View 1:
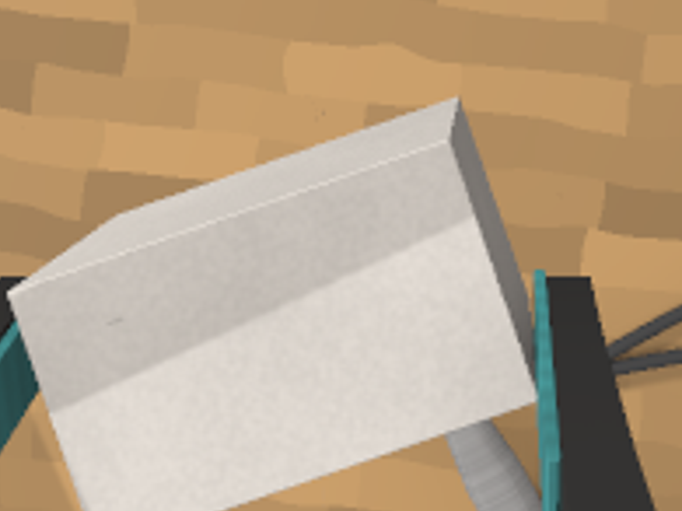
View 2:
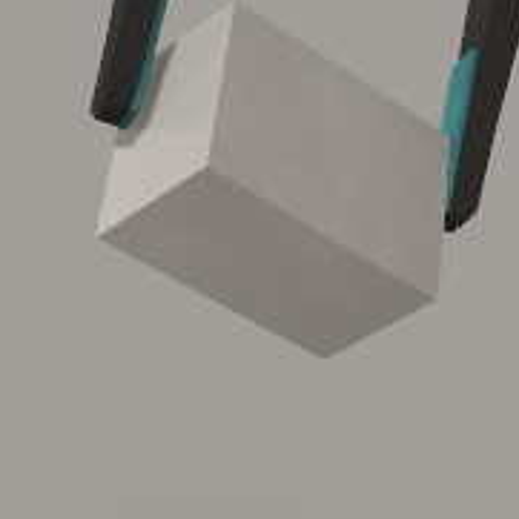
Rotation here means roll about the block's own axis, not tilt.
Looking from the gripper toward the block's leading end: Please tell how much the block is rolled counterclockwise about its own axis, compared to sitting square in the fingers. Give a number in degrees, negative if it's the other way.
19

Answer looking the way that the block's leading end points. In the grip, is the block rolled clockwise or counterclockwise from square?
counterclockwise

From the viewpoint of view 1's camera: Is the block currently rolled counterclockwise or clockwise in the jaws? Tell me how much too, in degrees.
counterclockwise, 19°

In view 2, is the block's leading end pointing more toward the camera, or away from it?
toward

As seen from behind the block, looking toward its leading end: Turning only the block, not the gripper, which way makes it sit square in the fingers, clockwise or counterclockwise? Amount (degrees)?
clockwise, 19°
